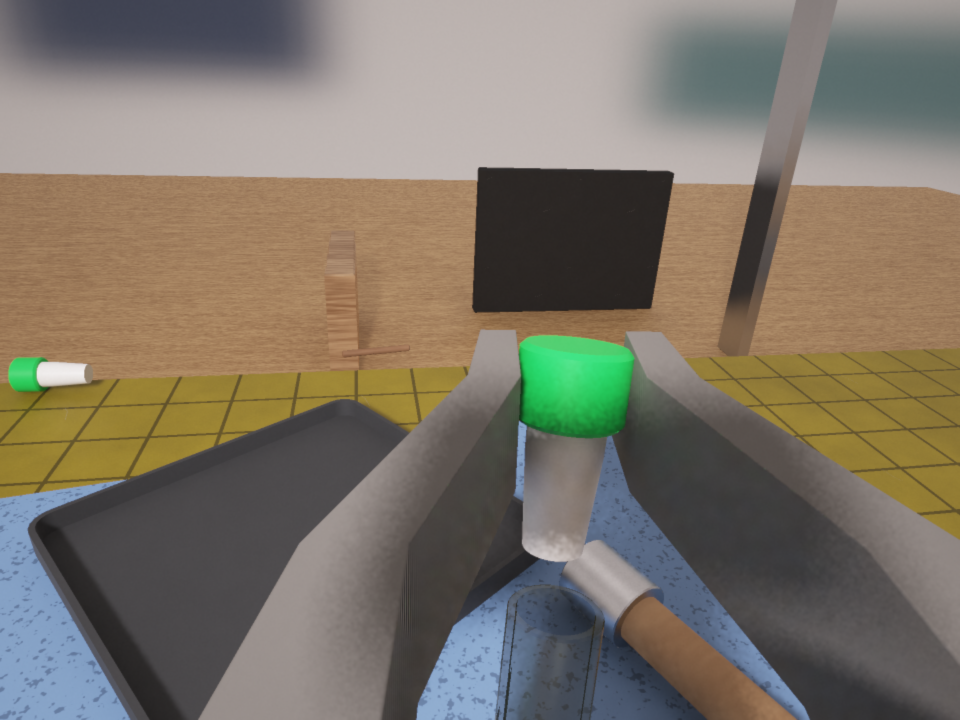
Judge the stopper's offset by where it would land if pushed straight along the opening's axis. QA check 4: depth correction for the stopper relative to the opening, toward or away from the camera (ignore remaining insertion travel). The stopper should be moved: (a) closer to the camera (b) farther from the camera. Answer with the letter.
a
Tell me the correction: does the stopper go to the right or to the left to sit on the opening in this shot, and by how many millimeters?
To the right, 2 millimeters
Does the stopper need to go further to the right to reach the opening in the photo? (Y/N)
Y
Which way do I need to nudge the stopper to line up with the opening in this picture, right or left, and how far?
Right, 2 mm
